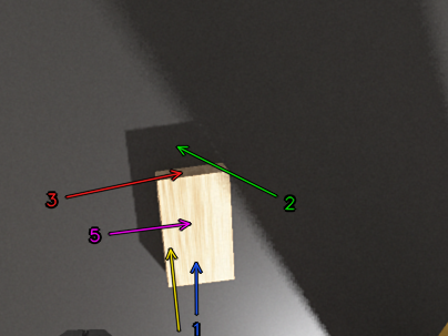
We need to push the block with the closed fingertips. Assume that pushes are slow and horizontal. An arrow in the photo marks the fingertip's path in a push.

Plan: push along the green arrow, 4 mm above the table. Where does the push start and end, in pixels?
From [276, 196] to [177, 146]

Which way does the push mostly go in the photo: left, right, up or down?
left

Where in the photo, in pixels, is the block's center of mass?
[195, 226]

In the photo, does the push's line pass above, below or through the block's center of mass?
Above it

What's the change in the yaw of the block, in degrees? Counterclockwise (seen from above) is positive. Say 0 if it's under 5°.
40
